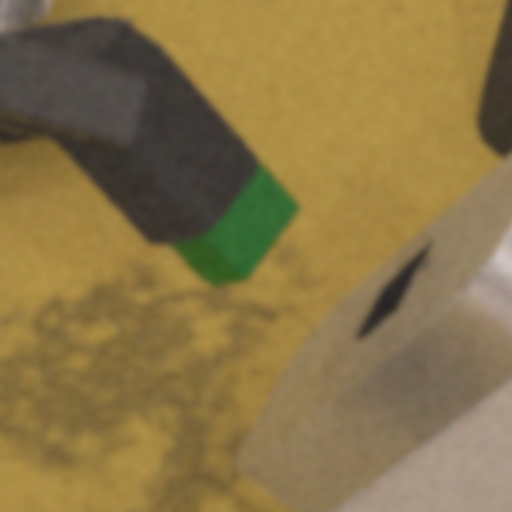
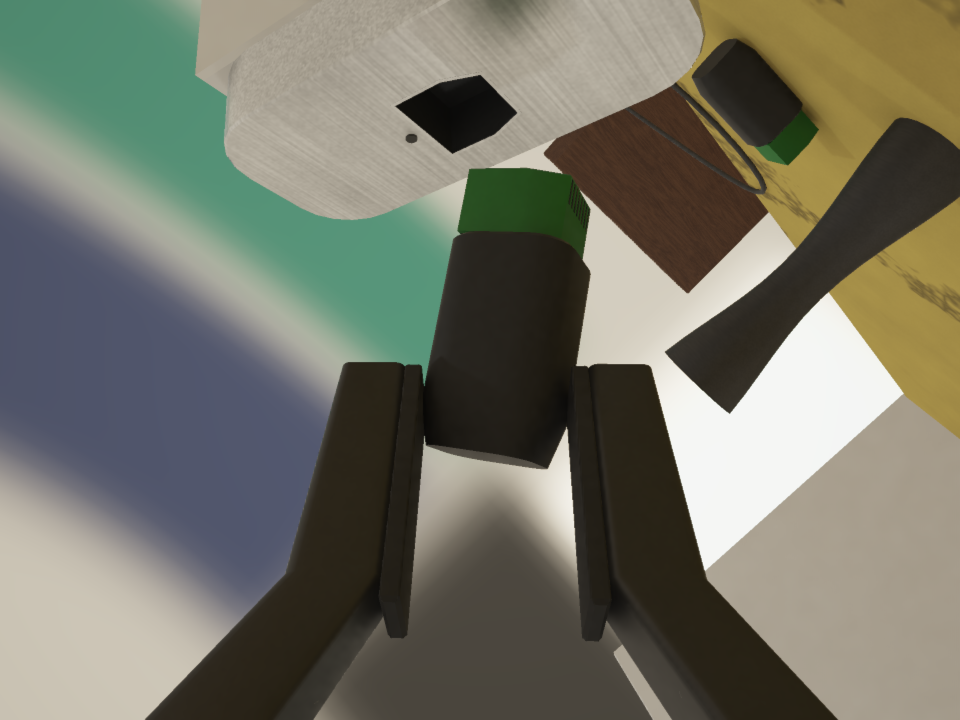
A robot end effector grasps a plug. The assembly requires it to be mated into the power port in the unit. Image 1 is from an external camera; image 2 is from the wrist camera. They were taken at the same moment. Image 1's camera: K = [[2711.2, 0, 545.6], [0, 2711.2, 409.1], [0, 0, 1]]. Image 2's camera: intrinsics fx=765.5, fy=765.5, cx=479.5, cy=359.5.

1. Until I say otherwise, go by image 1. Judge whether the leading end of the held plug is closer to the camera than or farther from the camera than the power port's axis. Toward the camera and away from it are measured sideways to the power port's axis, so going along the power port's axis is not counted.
farther

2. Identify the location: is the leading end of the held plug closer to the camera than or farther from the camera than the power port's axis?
farther

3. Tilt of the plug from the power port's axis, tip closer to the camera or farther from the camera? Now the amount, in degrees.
13° farther

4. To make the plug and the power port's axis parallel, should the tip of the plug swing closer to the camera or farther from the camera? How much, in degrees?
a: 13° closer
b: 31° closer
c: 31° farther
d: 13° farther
a

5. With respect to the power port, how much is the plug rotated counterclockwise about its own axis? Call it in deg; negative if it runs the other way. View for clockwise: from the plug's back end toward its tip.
-12

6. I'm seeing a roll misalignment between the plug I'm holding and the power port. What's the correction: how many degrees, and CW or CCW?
12° CCW

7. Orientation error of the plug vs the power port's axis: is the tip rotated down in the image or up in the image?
down

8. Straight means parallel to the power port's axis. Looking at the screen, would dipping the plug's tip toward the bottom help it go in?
No
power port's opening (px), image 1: (391, 295)
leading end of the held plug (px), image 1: (247, 250)
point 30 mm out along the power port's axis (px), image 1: (227, 171)
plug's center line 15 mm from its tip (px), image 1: (182, 177)
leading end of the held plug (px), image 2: (534, 191)
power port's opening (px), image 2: (461, 113)
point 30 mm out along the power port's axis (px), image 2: (472, 280)
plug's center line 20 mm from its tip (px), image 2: (510, 324)
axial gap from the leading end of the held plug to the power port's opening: 19.6 mm
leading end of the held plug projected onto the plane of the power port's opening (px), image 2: (523, 82)
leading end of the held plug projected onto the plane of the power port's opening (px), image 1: (352, 328)

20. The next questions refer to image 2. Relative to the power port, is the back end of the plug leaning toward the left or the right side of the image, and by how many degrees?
Toward the left side, 14 degrees

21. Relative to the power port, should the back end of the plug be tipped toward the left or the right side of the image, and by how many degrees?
Toward the right side, 14 degrees

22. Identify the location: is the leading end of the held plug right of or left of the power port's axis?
right

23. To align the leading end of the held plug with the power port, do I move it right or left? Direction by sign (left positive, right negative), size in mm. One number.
+10.1
